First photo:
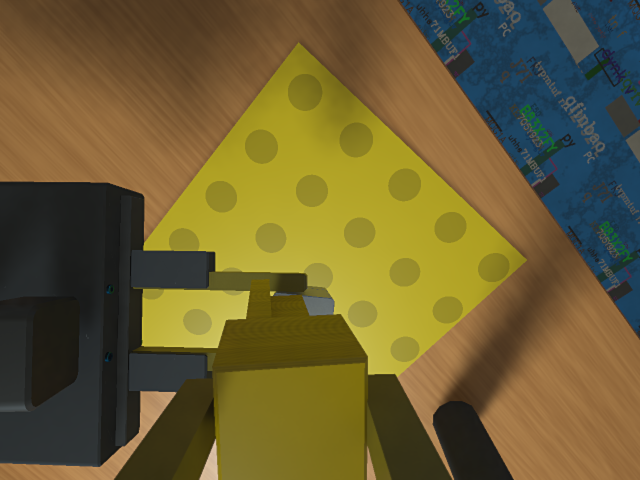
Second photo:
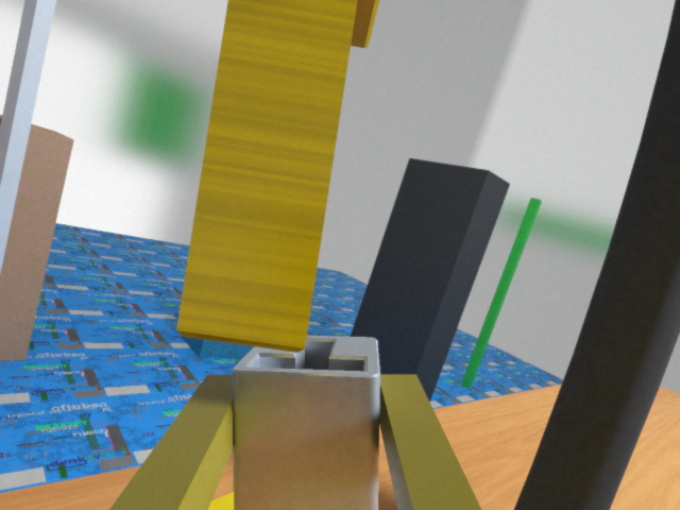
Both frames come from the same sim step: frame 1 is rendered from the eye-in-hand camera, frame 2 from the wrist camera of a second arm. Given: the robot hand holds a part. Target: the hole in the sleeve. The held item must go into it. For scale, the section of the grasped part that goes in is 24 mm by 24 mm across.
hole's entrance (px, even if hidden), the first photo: [301, 326]
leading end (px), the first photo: [277, 302]
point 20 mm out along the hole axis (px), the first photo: [301, 335]
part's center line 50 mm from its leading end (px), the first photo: [281, 339]
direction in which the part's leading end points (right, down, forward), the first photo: [-0.12, -0.14, 0.98]
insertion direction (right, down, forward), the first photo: [-0.03, 0.01, 1.00]
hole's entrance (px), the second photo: [313, 351]
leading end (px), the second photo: [249, 335]
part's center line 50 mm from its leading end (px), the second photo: [285, 107]
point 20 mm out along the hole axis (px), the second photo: [313, 270]
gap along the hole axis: 7 mm
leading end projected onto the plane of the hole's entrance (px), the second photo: [250, 366]
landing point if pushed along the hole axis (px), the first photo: [278, 300]

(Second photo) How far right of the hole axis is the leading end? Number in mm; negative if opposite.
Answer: -14

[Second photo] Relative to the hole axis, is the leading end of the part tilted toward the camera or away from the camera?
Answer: toward

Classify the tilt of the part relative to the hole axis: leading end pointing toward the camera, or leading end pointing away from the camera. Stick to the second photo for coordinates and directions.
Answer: toward

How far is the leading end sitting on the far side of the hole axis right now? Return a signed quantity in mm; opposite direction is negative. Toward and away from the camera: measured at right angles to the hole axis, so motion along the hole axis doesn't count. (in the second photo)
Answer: -10

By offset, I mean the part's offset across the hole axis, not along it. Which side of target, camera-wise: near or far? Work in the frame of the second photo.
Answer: Near.

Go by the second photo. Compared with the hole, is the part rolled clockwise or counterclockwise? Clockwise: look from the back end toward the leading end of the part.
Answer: counterclockwise
